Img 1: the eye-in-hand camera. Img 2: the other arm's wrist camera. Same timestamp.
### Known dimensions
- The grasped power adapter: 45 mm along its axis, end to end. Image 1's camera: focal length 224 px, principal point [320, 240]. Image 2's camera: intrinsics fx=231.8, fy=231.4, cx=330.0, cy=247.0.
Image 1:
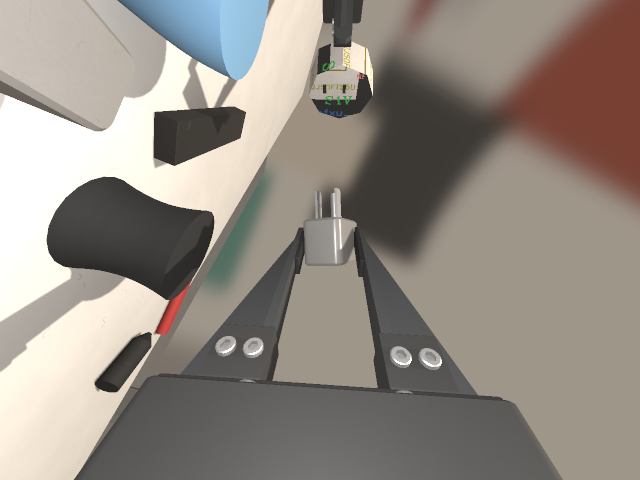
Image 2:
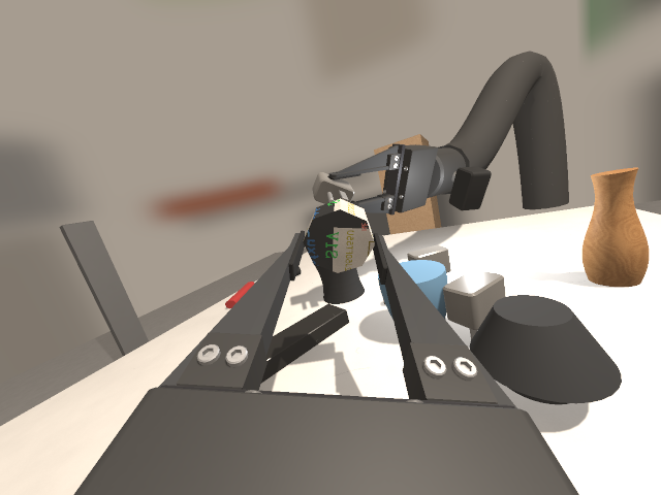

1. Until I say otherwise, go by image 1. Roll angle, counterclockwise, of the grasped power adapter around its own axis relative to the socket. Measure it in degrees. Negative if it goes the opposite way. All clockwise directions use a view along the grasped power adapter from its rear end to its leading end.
22

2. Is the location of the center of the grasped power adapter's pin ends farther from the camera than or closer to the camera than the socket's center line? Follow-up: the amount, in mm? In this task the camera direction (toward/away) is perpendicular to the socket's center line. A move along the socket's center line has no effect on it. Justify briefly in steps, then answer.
Image 1: leading end at [330, 191], socket at [334, 95]
Image 2: leading end at [337, 203], socket at [338, 235]
Let g be the gap along the axis, d the offset away from image 1's camera, and s the offset to the right in image 1
s ≈ 0.2 mm
In image 1 it looks 50.7 mm out along the axis: 0.72 g + 0.69 d = 50.7
In image 2 it looks -2.6 mm across the axis (right is positive): -1.0 d - 0.01 s = -2.6
Solving: g = 67.9 mm, d = 2.6 mm
Final answer: Farther, 2.6 mm

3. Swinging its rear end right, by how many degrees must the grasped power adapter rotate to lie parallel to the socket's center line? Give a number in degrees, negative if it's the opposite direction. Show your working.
Leading end at [330, 191]
30 mm back along its center line: [332, 239]
If it were straight, that would be at [328, 238]
The difference has a component of 4.0 px right
At about 1.63 px/mm, that's 4.0 / 1.63 = 2.5 mm
Its rear end leans asin(2.5 / 30) = 5° that way, so its leading end points left
Final answer: -5

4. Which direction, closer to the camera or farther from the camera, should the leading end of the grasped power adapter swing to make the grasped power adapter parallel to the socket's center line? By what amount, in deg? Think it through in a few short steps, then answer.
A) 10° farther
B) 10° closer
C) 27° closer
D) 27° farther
If it were straight, the grasped power adapter would be seen about 67° from end-on
It's seen about 77° from end-on
Its rear end leans 77 - 67 = 10° farther from the camera, so its leading end points closer to the camera
Final answer: A
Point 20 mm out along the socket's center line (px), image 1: [333, 121]
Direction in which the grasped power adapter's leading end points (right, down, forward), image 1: [-0.04, -1.00, 0.02]
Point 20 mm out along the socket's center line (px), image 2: [339, 223]
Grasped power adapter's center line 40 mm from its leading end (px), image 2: [331, 188]
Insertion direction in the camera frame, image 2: [-0.05, 0.49, -0.87]
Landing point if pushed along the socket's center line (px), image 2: [335, 235]
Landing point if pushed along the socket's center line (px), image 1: [334, 98]

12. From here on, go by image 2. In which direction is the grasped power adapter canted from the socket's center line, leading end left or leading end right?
Right

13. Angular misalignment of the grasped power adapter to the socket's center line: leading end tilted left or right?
Right
